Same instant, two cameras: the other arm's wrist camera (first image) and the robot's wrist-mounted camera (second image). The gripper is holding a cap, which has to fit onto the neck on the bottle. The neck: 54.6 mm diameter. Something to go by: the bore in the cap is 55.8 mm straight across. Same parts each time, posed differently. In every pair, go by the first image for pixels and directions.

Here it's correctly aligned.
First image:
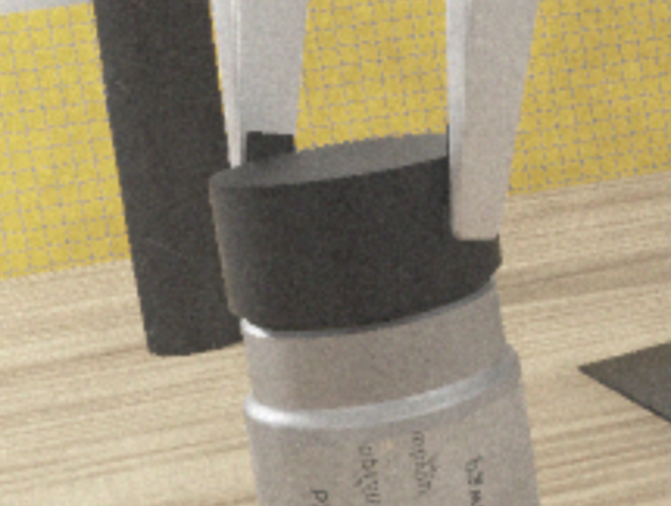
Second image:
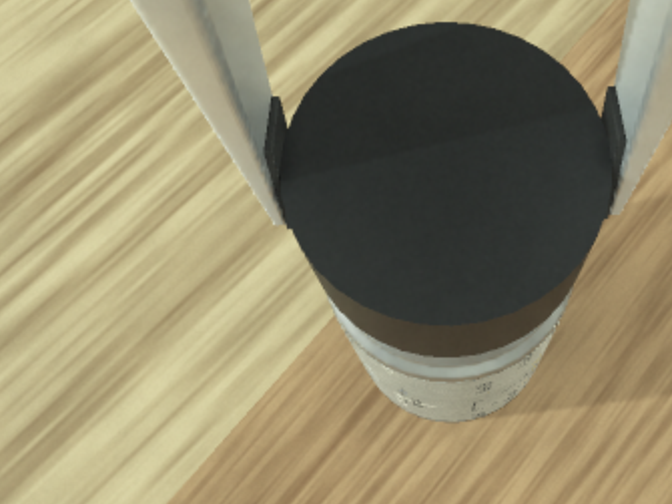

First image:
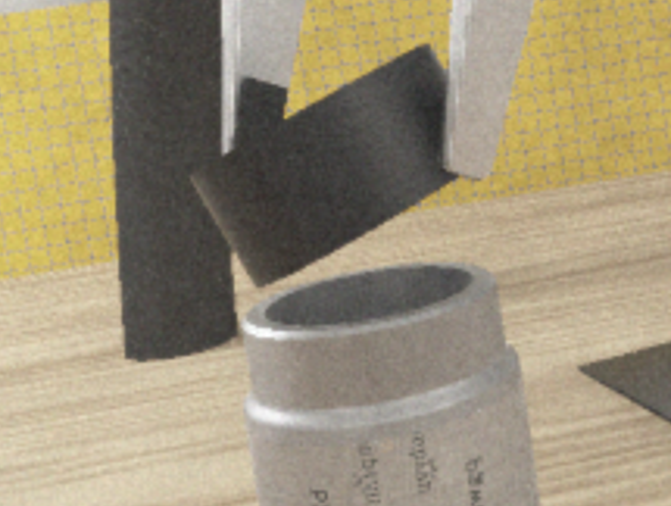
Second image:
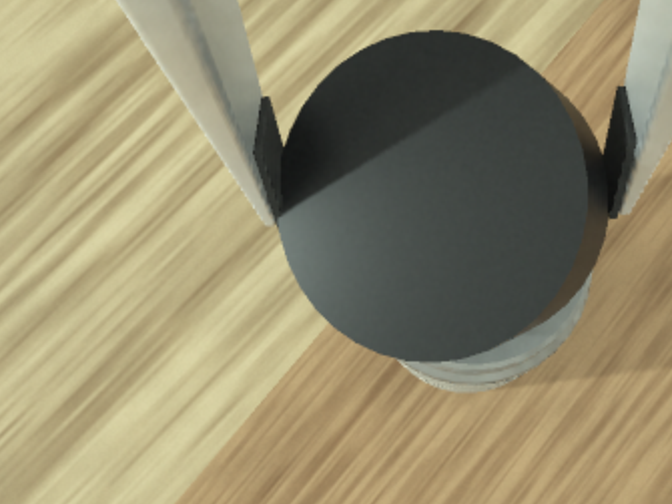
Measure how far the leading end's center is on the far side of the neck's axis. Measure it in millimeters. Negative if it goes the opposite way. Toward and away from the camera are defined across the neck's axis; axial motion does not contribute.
+5
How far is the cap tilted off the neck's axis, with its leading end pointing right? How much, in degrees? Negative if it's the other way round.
+21
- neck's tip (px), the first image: [369, 293]

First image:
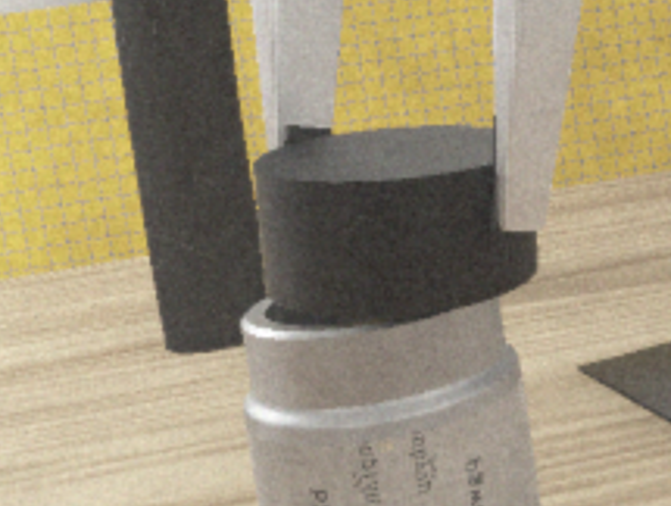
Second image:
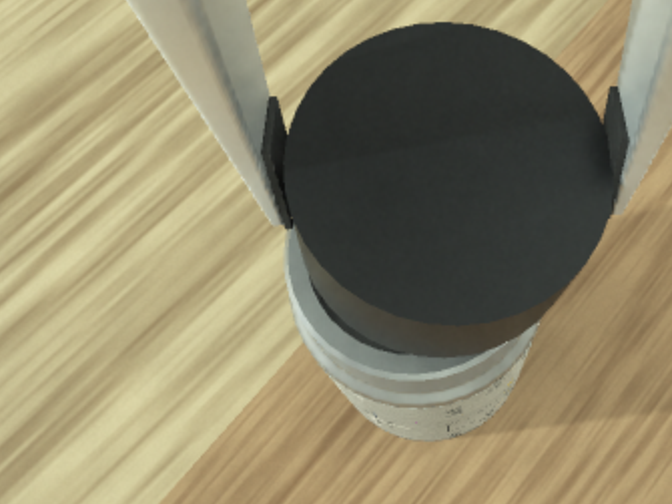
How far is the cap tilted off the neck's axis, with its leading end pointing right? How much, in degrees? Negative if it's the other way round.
-4
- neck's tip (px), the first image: [369, 293]

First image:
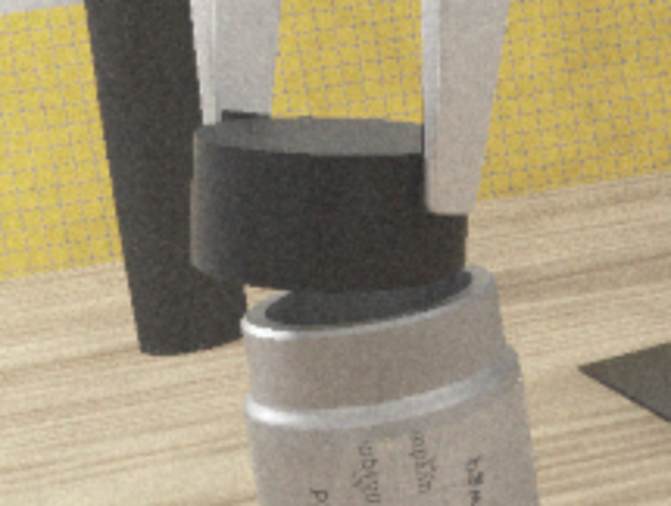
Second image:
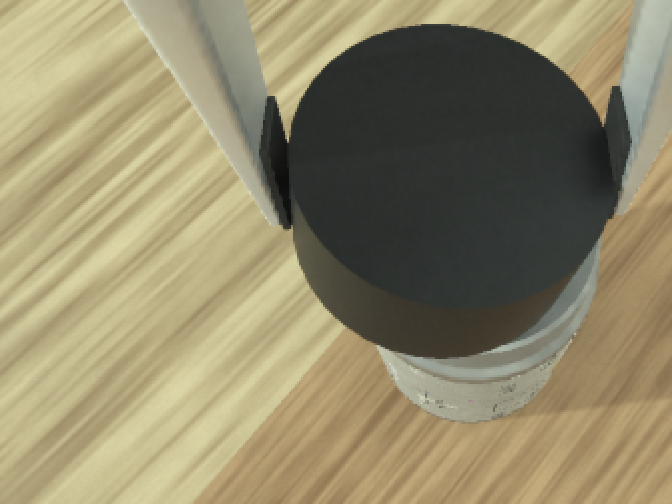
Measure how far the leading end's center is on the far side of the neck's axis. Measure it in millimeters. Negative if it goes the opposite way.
+5
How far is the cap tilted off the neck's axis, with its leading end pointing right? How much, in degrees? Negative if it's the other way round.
-10
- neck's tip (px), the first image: [369, 293]

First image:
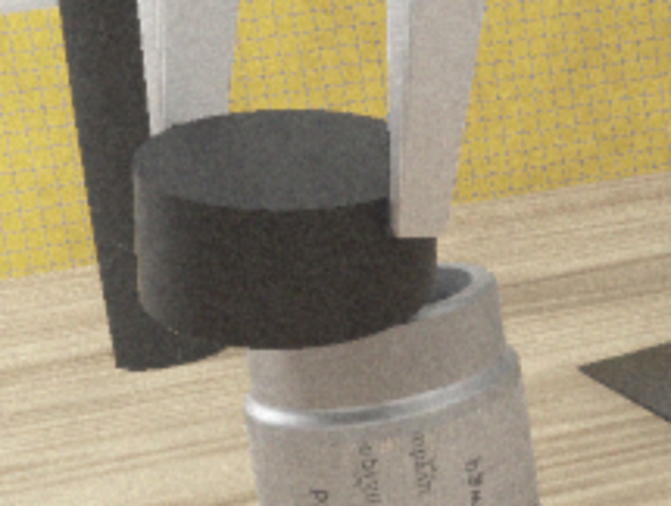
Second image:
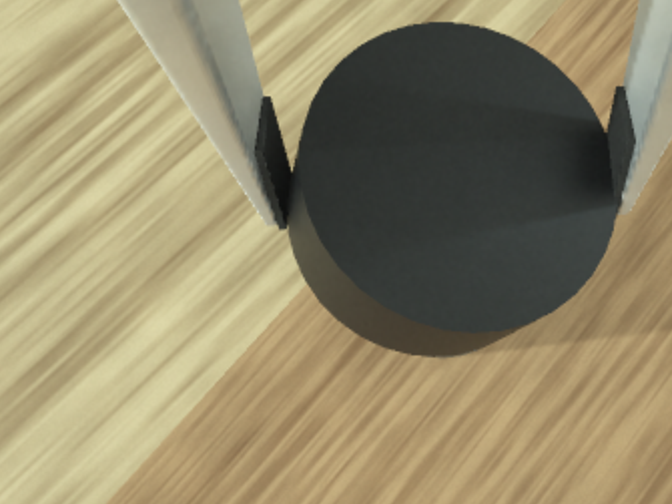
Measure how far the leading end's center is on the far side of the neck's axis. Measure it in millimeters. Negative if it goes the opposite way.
-13
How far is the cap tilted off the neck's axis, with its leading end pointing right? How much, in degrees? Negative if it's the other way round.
-8
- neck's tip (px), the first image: [369, 293]

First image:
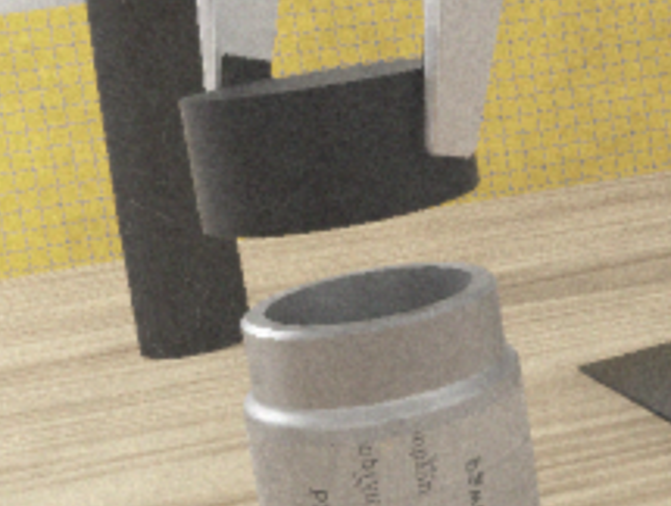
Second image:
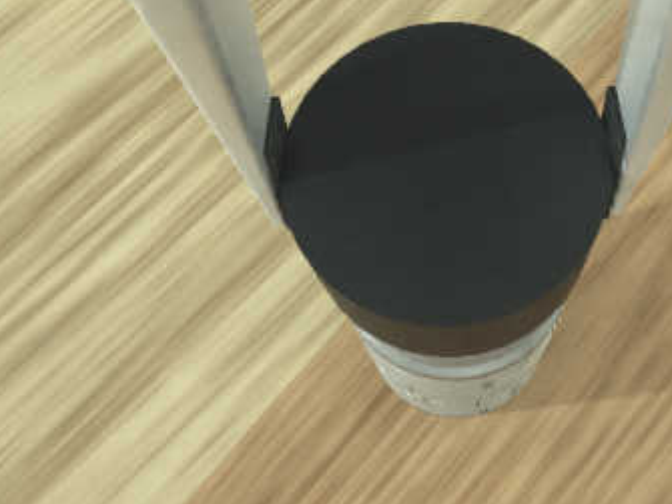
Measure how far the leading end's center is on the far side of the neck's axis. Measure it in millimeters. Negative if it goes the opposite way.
-2
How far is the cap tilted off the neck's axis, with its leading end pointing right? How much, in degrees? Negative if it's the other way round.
+1
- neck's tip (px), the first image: [369, 293]
